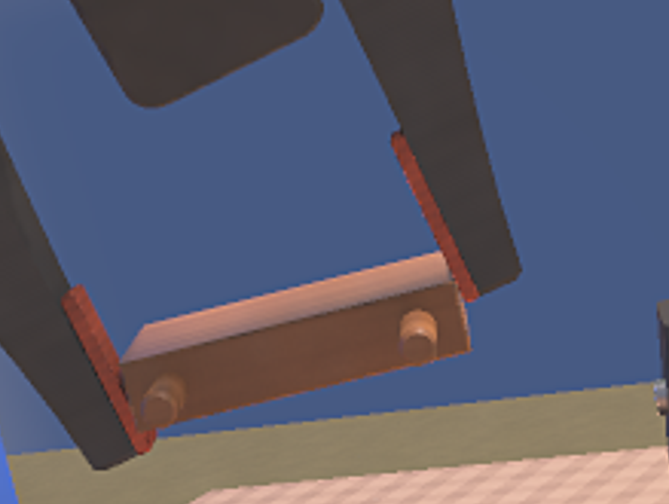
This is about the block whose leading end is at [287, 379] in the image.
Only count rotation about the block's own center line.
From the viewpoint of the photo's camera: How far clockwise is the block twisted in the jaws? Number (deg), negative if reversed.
11
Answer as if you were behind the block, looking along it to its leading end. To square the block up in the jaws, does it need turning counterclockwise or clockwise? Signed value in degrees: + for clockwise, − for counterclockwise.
11
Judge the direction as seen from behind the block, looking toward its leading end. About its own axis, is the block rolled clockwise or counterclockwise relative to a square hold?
counterclockwise
